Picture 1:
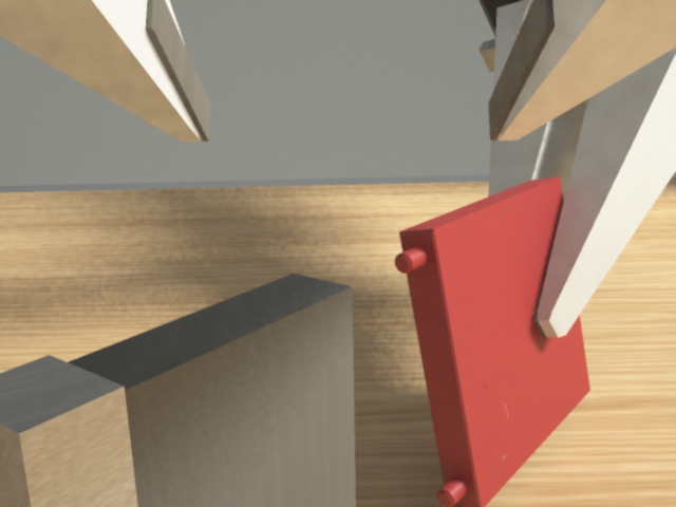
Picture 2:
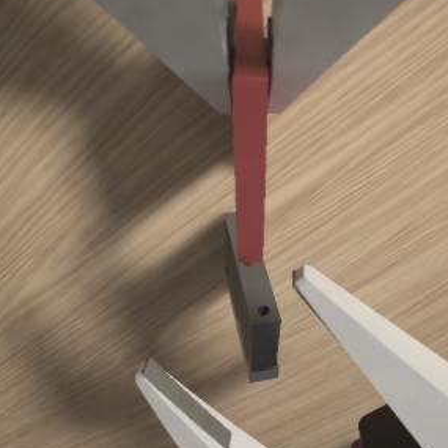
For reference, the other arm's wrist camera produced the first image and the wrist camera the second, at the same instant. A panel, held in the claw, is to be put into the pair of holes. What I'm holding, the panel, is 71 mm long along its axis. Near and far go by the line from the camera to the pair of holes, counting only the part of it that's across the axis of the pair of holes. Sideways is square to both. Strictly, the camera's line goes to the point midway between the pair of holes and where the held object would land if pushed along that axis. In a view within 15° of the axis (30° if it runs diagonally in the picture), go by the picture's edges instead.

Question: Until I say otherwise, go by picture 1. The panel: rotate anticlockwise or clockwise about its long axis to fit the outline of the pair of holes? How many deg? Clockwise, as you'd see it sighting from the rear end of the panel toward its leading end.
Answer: 12 degrees anticlockwise
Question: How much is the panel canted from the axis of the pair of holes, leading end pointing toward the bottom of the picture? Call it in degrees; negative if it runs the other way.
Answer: 0
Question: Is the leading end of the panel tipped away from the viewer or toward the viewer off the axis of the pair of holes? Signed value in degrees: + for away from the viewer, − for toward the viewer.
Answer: 0
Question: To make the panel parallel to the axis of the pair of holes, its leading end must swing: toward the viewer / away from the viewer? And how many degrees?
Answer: 0 degrees
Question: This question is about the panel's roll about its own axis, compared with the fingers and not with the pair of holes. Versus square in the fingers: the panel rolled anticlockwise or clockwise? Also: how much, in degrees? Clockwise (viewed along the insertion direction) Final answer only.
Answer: 0 degrees
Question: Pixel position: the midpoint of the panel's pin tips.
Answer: (423, 385)
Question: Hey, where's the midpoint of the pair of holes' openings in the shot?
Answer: (326, 454)
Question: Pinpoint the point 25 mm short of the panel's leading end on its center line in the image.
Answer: (482, 342)
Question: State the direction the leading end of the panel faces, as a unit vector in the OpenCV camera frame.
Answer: [-0.61, 0.24, -0.76]
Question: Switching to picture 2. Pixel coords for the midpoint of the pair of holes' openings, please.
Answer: (250, 261)
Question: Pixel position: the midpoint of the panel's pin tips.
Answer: (250, 210)
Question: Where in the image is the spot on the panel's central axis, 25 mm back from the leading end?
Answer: (250, 156)
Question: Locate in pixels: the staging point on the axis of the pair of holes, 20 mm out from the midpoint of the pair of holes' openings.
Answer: (250, 229)
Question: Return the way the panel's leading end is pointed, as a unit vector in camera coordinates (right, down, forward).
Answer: [0.01, 0.74, 0.68]
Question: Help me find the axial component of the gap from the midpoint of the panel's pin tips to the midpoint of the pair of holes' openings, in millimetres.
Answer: 30.0
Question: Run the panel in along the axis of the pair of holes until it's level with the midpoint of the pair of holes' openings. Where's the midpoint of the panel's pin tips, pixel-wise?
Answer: (250, 261)
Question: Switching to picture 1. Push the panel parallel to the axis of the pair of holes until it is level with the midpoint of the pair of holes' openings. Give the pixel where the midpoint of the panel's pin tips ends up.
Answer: (326, 455)
